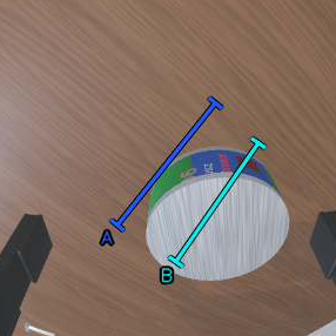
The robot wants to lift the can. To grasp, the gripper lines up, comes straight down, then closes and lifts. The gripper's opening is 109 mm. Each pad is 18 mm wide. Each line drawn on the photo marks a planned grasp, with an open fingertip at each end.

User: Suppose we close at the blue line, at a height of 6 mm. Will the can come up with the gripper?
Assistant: No.
